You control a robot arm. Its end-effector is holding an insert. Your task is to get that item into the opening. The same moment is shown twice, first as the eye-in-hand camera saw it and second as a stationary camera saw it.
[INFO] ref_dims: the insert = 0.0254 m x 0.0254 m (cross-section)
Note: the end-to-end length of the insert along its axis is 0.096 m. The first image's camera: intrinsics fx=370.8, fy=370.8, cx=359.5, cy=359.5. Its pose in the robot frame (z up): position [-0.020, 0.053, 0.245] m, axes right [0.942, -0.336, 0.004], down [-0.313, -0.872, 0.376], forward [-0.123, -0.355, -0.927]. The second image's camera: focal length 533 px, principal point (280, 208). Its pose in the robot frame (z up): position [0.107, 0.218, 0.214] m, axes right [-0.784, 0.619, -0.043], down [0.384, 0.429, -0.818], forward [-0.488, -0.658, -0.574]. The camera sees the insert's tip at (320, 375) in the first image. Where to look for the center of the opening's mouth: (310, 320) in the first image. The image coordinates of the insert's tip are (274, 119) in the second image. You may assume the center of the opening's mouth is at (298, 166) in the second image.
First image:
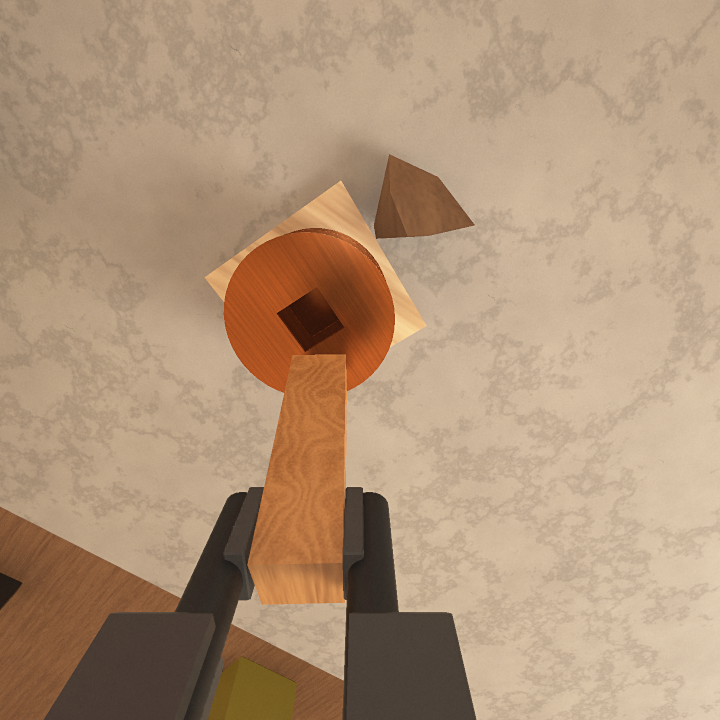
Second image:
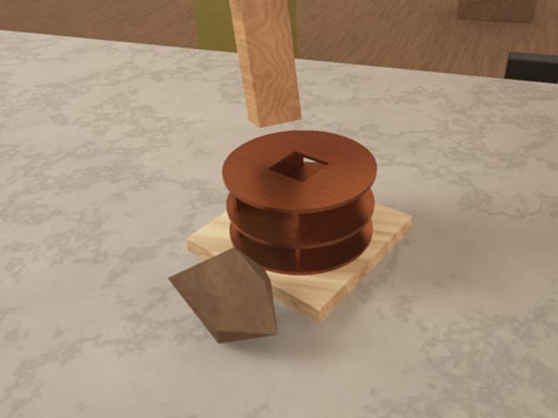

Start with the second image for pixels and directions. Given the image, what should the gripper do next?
Tilt the insert's rear end 5.4° right and 13.2° closer to the camera, pivoting on its tip. Turn it 32.4° counterclockwise, as seen from its rear end. Shift the insert 12.9 mm right and 19.2 mm closer to the camera. Then slide it straight in.
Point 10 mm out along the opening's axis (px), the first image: (308, 326)
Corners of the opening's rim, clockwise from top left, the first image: (276, 313), (316, 286), (344, 327), (305, 352)
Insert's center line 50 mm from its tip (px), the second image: (261, 31)
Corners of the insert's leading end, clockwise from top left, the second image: (248, 120), (288, 112), (302, 119), (259, 128)
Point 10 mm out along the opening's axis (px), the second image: (298, 150)
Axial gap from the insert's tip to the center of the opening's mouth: 20.7 mm
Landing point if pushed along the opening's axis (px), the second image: (276, 150)
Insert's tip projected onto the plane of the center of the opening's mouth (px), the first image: (324, 359)
